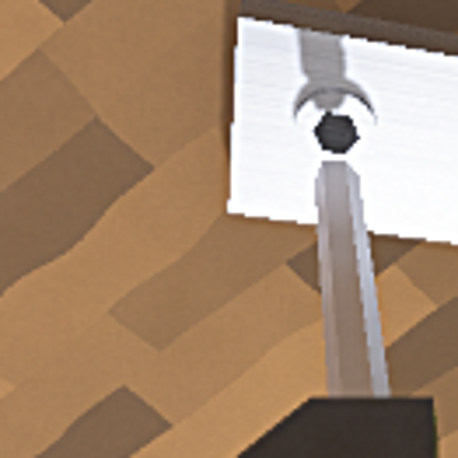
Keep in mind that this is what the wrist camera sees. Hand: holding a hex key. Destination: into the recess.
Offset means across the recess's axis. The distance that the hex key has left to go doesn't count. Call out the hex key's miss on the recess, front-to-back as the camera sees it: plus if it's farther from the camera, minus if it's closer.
+2.0 mm
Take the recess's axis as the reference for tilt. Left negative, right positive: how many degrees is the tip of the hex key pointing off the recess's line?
-1.7°
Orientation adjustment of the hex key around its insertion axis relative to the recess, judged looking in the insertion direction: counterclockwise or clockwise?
clockwise
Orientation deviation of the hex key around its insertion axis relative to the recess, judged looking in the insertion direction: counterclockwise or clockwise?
counterclockwise
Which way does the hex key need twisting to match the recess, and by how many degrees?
Clockwise, 14.1°
